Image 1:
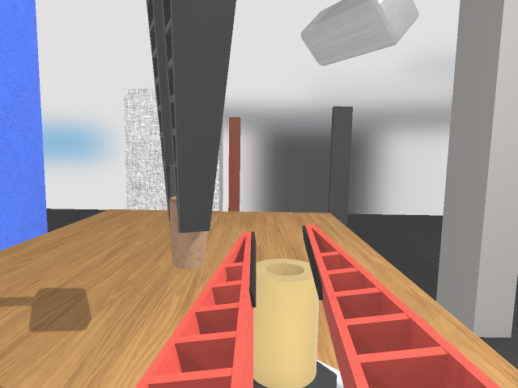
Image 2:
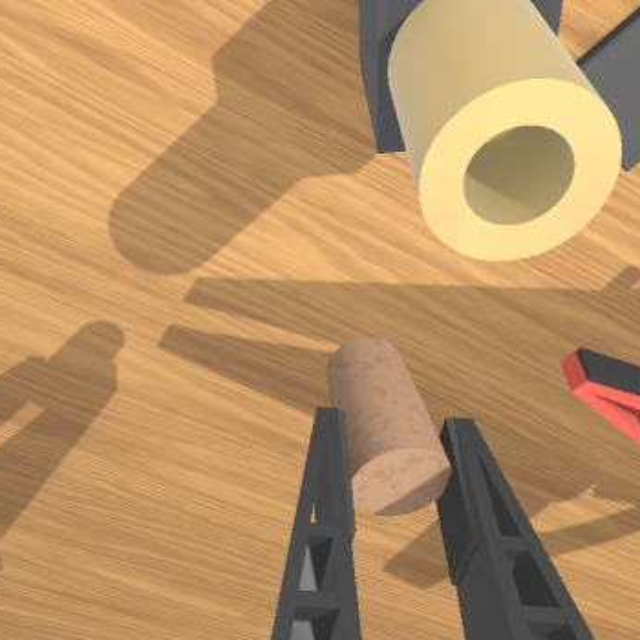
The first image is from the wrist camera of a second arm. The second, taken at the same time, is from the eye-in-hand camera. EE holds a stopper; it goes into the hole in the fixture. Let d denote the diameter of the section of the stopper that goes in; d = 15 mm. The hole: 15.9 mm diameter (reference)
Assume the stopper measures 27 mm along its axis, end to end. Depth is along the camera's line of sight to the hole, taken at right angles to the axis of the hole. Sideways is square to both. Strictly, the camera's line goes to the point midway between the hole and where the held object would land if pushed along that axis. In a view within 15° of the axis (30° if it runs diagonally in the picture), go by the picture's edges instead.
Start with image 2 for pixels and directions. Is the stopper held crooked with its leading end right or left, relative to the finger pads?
Left
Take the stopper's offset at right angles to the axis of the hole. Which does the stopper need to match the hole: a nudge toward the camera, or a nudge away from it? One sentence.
It needs a nudge toward the camera.
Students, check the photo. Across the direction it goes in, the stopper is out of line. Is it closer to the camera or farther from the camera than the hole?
Farther
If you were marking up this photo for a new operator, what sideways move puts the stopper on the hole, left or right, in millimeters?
Right, 30.5 mm
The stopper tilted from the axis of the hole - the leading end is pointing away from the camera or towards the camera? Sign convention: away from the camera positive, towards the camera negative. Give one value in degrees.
-3
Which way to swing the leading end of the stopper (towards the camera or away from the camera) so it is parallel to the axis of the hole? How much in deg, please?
3° away
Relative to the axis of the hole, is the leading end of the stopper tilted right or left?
Left
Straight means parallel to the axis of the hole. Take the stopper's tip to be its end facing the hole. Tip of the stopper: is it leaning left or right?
Left.
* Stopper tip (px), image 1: (188, 262)
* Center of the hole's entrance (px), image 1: (285, 269)
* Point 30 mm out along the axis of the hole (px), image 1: (287, 197)
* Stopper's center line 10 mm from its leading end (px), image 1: (189, 239)
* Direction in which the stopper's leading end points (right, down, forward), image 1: [-0.07, 0.97, 0.24]
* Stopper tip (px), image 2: (362, 366)
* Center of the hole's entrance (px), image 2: (518, 177)
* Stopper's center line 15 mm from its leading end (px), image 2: (382, 427)
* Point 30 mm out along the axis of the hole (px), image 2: (574, 298)
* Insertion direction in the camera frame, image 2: [0.02, -0.69, 0.72]
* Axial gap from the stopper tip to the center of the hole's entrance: 2.1 mm
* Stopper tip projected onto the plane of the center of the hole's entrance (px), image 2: (361, 358)
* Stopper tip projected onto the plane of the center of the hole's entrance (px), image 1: (188, 267)
